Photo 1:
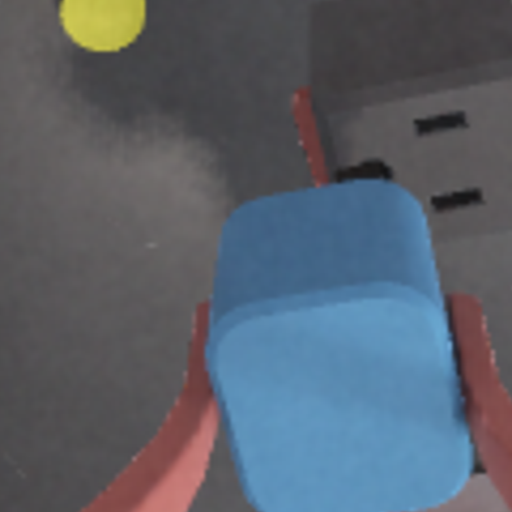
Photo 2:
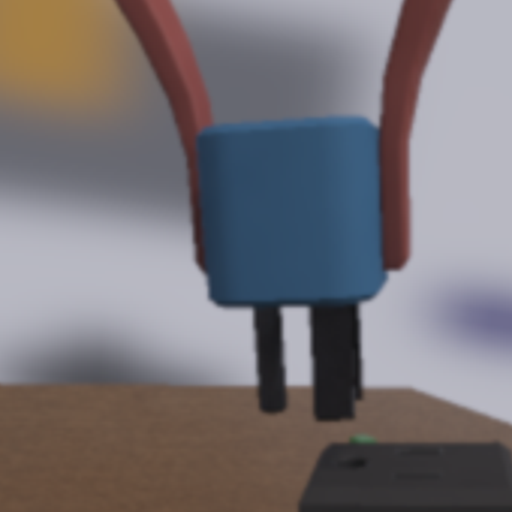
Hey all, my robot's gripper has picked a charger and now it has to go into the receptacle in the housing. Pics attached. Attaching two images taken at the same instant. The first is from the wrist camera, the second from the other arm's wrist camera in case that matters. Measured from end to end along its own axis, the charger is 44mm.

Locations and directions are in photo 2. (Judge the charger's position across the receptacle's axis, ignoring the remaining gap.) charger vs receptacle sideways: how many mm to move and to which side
12.3 mm, right

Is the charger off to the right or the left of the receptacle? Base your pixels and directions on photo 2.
It's off to the left.

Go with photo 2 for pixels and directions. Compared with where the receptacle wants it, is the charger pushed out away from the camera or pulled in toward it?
Pushed out
